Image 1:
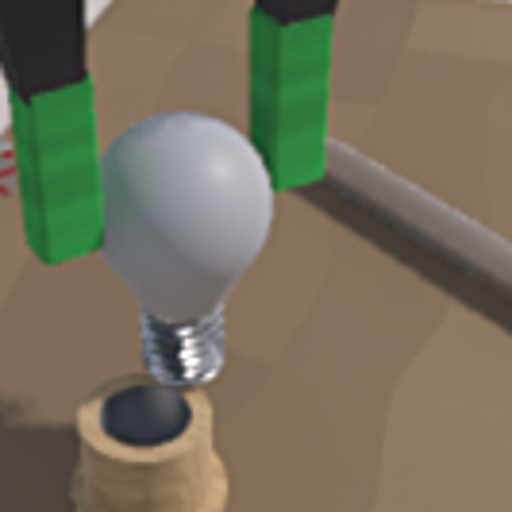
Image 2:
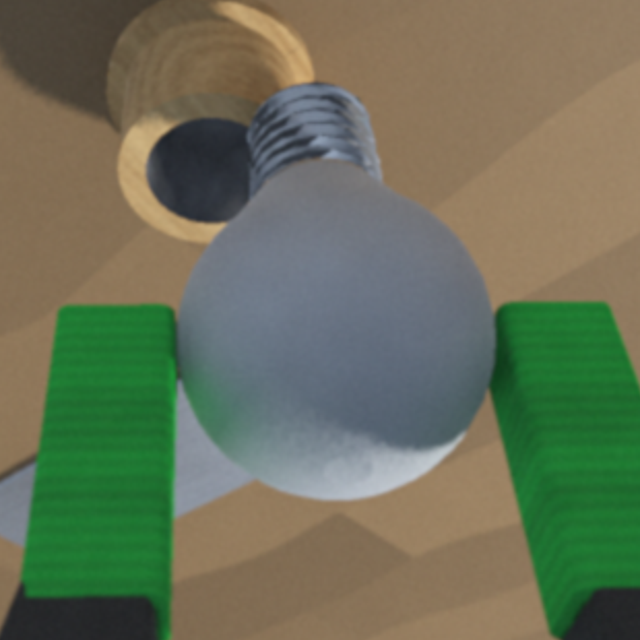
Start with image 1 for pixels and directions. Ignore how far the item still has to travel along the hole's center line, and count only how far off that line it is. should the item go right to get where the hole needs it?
no
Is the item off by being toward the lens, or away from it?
Away from the lens, 9.5 mm.
